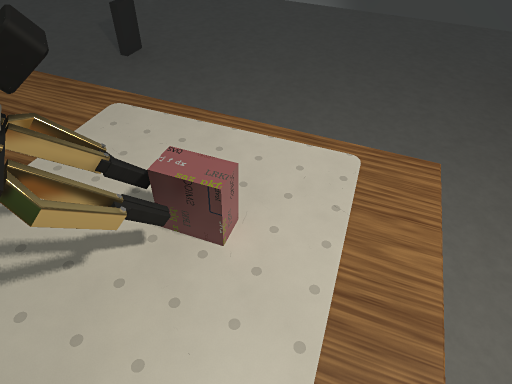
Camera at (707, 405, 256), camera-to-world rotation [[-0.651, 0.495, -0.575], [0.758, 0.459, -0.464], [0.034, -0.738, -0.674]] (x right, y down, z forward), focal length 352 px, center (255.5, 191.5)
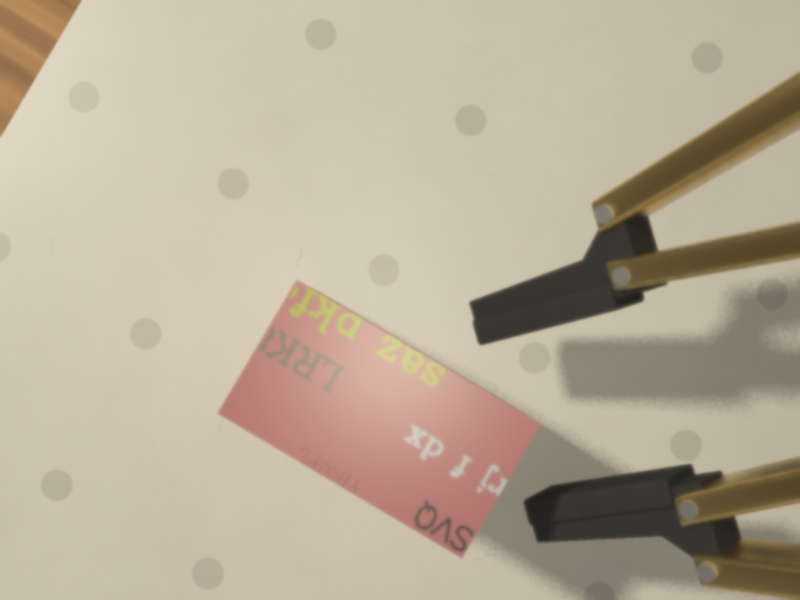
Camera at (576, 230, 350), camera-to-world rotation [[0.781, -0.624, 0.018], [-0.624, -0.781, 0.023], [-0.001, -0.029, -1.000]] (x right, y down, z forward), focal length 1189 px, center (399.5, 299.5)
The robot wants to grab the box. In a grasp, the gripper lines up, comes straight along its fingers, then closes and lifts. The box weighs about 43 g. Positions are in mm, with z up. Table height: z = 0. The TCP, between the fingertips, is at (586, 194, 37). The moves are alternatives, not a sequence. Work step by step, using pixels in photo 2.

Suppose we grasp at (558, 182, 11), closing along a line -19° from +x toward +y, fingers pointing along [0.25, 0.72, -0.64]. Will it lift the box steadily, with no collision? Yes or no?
Open fingertips: (388, 531) and (524, 482)
Their height above the table: 11 mm
Way in: clear.
The fingers overlap it by 8 mm from their tips.
They meet a corner or a slope.
That's too steep for friction to hold.
Answer: No

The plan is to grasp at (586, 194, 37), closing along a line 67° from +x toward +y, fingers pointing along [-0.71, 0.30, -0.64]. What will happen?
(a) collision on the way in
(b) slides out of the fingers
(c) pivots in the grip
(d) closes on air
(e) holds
Open fingertips: (494, 341) and (537, 492)
Their height above the table: 37 mm
Way in: clear.
The fingers overlap it by 8 mm from their tips.
They meet a corner or a slope.
That's too steep for friction to hold.
Answer: b
